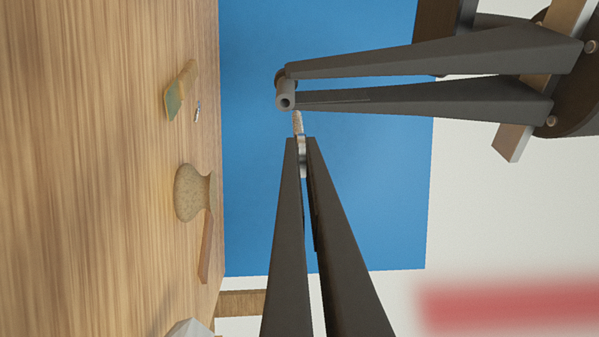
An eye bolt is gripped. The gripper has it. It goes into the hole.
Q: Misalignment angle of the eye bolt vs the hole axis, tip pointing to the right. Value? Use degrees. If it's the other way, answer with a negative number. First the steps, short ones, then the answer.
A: Tip at (296, 114)
30 mm back along its center line: (300, 155)
If it were straight, that would be at (296, 157)
The difference has a component of 3.9 px to the right
At about 3.03 px/mm, that's 3.9 / 3.03 = 1.3 mm
Its back end leans asin(1.3 / 30) = 2° that way, so its tip points to the left
Answer: -2

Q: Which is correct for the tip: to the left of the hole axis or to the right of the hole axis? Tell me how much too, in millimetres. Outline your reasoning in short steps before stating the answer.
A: Tip at (296, 114), hole at (284, 103)
Gap along the axis ≈ 3.4 mm
Pushed straight in, it lands at (296, 110)
Its miss has a component of 11.5 px to the right
Scale that way ≈ 2.45 px/mm
Offset = 11.5 / 2.45 = 4.7 mm
Answer: Right, 4.7 mm

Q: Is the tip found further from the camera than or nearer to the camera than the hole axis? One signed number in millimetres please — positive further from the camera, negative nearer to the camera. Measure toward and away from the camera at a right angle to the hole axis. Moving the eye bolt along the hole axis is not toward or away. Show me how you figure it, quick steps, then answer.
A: Tip at (296, 114), hole at (284, 103)
Gap along the axis ≈ 3.4 mm
Pushed straight in, it lands at (296, 110)
Its miss has a component of 7.2 px further from the camera
Scale that way ≈ 2.22 px/mm
Offset = 7.2 / 2.22 = 3.2 mm
Answer: 3.2

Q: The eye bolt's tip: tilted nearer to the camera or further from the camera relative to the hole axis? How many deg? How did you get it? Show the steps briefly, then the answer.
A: If it were straight, the eye bolt would be seen about 28° from end-on
It's seen about 26° from end-on
Its back end leans 28 - 26 = 2° nearer to the camera, so its tip points further from the camera
Answer: Further, 2 deg
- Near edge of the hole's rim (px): (285, 98)
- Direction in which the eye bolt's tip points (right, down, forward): [-0.06, -0.58, 0.81]
